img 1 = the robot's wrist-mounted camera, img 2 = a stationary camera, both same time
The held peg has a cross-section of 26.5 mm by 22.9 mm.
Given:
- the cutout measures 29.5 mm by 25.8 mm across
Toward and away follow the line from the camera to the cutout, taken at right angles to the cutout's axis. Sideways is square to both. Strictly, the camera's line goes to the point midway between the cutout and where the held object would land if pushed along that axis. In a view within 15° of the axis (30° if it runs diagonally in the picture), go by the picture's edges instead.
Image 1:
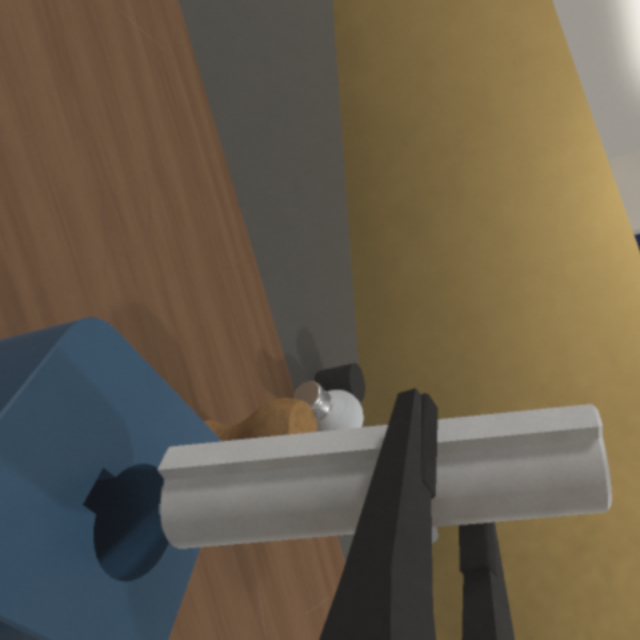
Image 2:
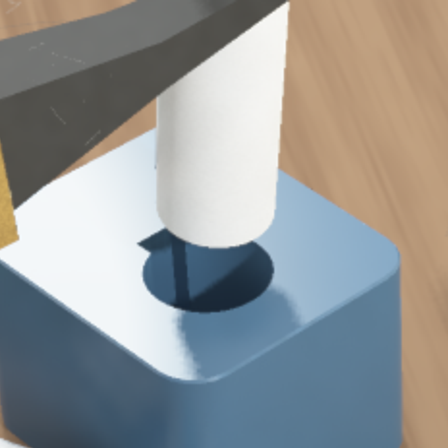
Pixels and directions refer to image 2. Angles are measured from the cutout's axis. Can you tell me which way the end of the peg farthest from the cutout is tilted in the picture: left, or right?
Right
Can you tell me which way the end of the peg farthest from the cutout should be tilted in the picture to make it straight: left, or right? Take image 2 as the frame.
Left
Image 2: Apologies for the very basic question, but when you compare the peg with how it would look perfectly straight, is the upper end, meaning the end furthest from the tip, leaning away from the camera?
No
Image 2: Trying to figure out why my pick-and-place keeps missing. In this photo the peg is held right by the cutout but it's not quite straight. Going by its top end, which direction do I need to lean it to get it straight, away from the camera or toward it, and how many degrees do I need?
Away from the camera, 6°
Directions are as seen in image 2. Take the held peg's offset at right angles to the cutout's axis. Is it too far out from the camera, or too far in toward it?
Too far out from the camera, 3 mm.
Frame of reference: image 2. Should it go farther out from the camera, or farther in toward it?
Farther in toward the camera, 3 mm.
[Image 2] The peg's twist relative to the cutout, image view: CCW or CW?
CW
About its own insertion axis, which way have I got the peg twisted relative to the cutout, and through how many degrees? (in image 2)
Clockwise, through 3 degrees.
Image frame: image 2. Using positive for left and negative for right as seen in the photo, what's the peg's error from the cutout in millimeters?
-2 mm
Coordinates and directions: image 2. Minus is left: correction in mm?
-2 mm
